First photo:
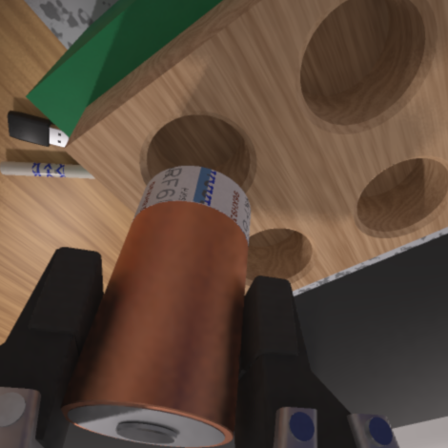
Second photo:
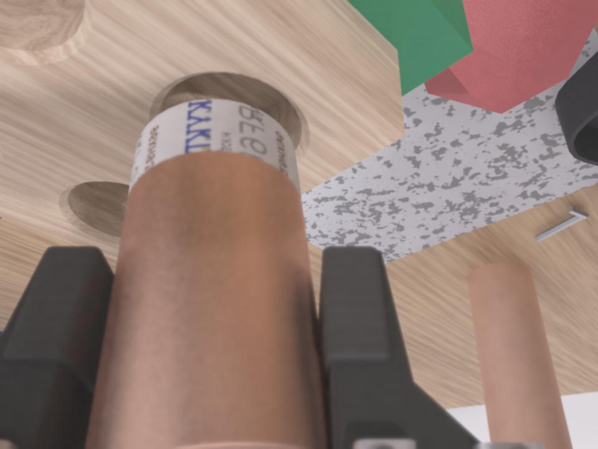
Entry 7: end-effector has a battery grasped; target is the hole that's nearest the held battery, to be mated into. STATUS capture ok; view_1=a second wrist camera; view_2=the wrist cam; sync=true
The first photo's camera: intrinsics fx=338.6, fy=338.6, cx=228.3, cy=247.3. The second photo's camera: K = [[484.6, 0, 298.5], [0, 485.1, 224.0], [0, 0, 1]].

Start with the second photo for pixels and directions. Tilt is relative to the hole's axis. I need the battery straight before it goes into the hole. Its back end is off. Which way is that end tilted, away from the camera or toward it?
Toward the camera.
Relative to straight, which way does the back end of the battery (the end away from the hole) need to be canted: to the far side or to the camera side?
Far side
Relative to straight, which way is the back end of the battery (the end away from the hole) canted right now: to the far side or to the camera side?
Camera side
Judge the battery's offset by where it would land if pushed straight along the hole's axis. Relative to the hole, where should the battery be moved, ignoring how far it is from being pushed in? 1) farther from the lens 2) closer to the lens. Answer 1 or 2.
1
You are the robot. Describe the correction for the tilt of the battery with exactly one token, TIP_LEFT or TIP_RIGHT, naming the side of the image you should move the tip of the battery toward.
TIP_RIGHT
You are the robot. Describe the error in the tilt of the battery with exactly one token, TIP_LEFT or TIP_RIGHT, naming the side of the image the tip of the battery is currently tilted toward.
TIP_LEFT
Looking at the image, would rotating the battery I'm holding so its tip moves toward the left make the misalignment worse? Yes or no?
Yes
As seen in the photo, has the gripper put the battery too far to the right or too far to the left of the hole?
It has put it too far to the left.
